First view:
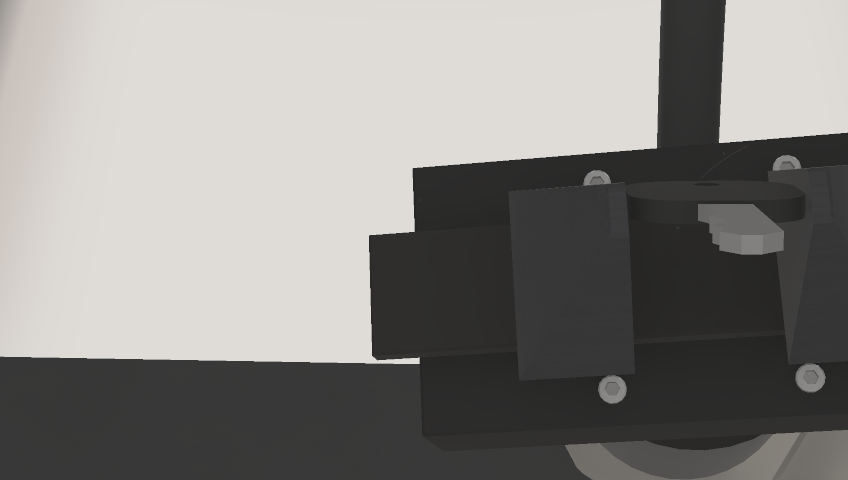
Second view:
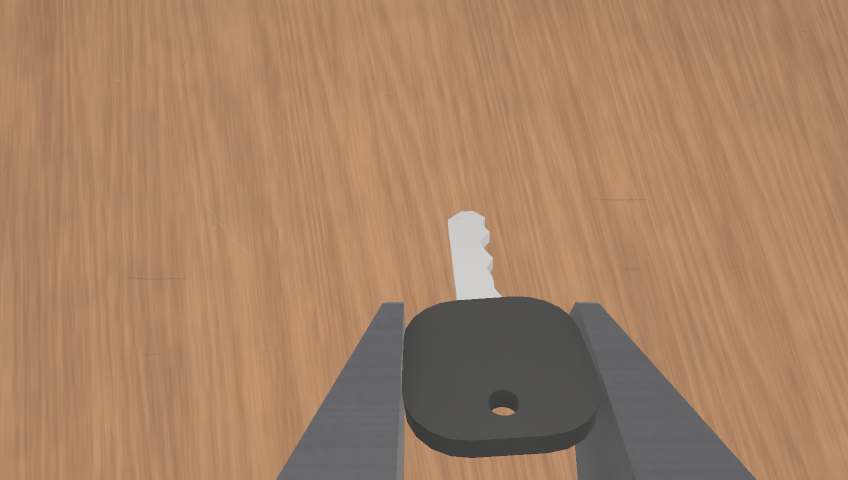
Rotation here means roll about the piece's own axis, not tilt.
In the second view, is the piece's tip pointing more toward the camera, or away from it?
away
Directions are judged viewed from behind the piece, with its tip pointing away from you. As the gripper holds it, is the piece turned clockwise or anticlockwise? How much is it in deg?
anticlockwise, 4°
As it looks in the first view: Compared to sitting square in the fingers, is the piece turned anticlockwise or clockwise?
clockwise
